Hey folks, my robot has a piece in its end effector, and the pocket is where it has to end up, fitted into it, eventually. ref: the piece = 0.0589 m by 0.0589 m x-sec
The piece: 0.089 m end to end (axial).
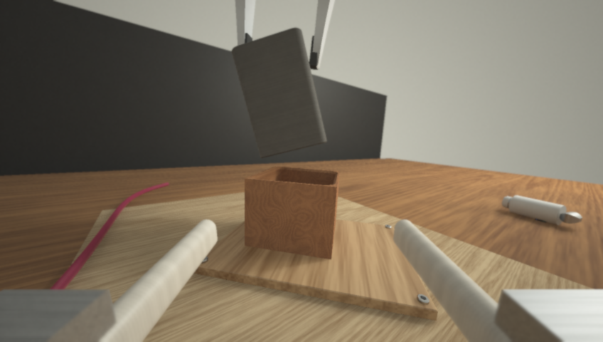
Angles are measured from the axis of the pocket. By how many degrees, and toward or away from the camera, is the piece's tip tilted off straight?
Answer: 2 degrees, toward the camera.

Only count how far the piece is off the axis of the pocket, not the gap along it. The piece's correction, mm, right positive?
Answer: 3.3 mm

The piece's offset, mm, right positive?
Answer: -3.3 mm

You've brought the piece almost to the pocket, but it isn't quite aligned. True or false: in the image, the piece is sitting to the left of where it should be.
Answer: True

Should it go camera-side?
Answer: Yes.

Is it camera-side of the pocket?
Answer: No.

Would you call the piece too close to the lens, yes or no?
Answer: No

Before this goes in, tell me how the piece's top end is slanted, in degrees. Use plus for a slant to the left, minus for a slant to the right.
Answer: +17°
